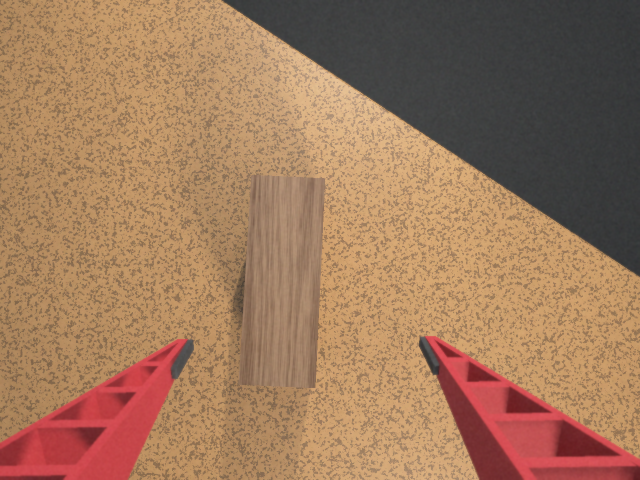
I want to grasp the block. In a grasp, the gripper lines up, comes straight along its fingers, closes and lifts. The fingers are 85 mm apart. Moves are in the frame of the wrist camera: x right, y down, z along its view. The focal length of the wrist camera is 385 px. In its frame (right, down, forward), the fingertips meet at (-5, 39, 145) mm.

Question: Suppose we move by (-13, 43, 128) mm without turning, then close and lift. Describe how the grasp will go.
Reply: It's held firmly, and lifts cleanly.

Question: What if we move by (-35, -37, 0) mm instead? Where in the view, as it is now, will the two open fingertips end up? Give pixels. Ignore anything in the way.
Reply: (100, 245) and (326, 243)

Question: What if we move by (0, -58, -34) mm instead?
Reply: (154, 173) and (449, 170)

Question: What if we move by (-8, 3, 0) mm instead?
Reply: (172, 351) and (397, 348)

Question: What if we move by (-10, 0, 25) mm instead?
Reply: (189, 328) and (382, 326)

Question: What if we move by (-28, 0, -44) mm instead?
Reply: (32, 389) and (356, 385)

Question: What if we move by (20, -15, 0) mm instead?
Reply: (245, 304) and (470, 301)

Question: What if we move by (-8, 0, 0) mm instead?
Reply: (174, 343) and (398, 340)

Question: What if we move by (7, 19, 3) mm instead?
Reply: (214, 390) and (434, 387)
